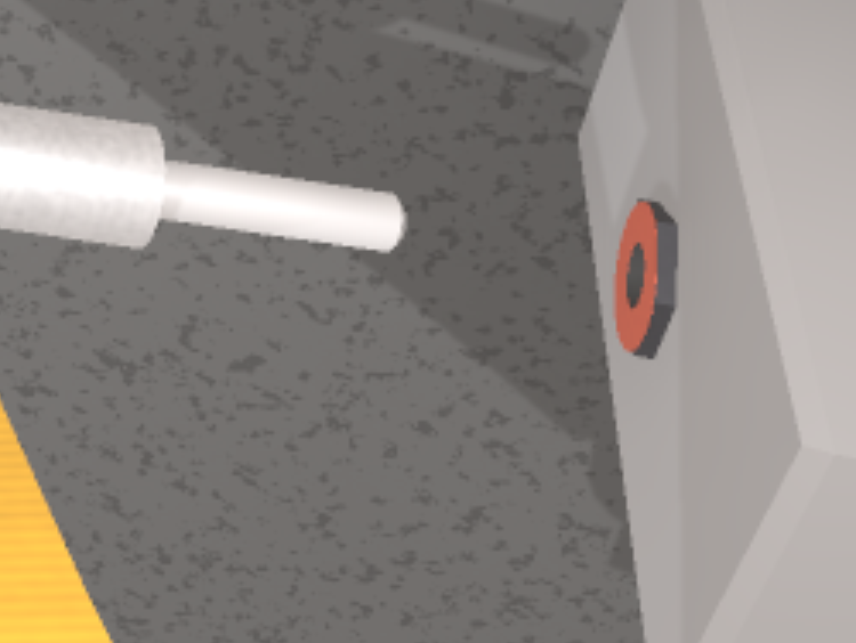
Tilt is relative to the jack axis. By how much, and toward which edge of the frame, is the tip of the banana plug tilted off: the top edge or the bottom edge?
2° toward the top edge
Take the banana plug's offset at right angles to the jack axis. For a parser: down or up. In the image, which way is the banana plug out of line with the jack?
up
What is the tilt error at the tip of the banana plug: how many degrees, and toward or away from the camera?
17° away from the camera
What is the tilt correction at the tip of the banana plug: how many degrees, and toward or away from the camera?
17° toward the camera
